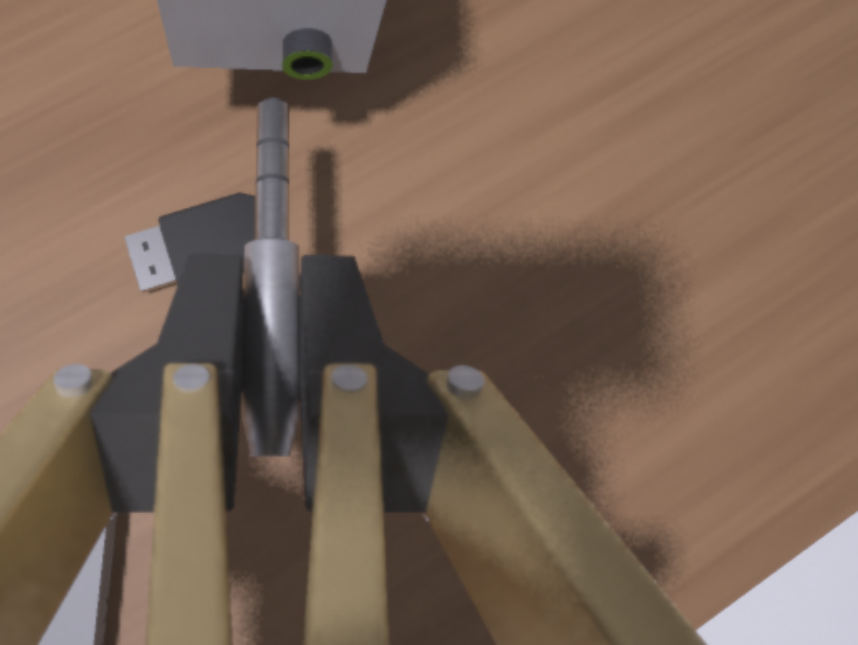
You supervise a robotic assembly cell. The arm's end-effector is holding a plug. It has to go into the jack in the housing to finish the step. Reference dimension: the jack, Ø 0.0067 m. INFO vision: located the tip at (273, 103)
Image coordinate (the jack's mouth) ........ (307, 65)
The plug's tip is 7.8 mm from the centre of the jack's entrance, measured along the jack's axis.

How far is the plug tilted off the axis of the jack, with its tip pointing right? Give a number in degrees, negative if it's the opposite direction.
-0.8
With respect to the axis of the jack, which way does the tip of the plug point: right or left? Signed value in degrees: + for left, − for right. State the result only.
0.8
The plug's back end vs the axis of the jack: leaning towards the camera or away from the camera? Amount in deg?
2.2° towards
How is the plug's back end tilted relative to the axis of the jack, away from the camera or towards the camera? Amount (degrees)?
2.2° towards
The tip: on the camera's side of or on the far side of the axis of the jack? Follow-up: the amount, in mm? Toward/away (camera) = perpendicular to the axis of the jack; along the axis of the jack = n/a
1.1 mm to the far side
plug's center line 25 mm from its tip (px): (272, 222)
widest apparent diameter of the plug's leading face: 22 px
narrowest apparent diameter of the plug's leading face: 12 px
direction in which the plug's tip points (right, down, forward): [0.00, -0.97, 0.26]
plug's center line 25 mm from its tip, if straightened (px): (270, 224)
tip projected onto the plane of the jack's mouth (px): (273, 68)
